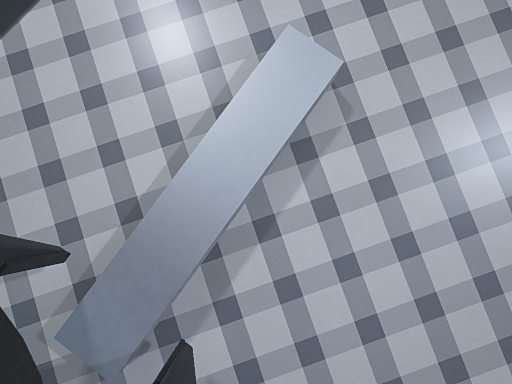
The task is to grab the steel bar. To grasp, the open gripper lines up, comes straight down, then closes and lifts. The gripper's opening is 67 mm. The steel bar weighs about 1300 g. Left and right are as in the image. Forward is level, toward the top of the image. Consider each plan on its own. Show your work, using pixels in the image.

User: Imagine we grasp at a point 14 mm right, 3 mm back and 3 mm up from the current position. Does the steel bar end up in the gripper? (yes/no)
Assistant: Open fingertips: (92, 265) and (206, 352)
Their height above the table: 32 mm
Way in: clear.
Between the pads: nothing. They close 7 mm short of it.
Answer: no

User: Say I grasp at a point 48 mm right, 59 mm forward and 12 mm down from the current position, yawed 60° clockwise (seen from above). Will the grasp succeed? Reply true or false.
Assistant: Open fingertips: (220, 243) and (233, 118)
Their height above the table: 16 mm
Way in: a finger hits the steel bar at (228, 110).
Answer: false

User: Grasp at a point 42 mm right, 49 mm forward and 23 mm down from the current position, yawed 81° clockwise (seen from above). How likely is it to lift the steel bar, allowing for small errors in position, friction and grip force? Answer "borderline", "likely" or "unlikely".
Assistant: Open fingertips: (191, 254) and (245, 147)
Their height above the table: 5 mm
Way in: a finger hits the steel bar at (186, 262).
Answer: unlikely
